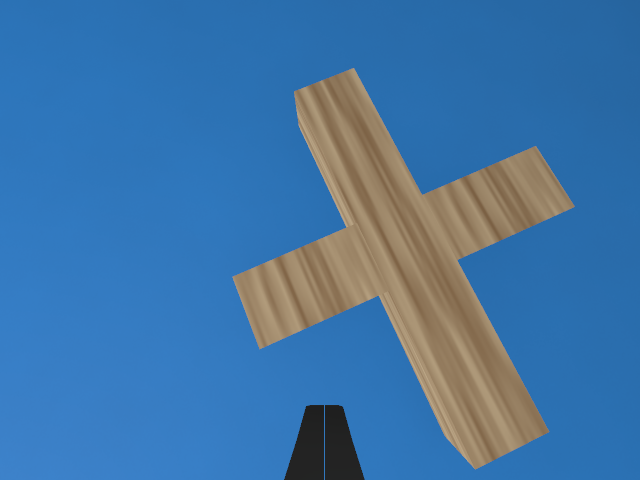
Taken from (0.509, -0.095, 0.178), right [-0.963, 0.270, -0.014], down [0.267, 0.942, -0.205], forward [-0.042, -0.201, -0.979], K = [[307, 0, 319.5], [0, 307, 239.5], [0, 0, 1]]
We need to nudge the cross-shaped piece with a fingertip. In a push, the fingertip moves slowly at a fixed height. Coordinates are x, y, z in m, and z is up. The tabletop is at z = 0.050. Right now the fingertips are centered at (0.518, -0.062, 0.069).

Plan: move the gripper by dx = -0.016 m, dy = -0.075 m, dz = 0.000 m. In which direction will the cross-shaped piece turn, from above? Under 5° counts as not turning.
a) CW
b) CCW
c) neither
a

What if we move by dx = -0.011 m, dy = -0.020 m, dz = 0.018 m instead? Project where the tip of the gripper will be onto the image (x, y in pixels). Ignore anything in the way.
(343, 348)

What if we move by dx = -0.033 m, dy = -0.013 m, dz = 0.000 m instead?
(407, 344)

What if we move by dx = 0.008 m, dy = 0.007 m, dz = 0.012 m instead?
(304, 461)

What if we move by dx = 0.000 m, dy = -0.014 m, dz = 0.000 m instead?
(312, 366)
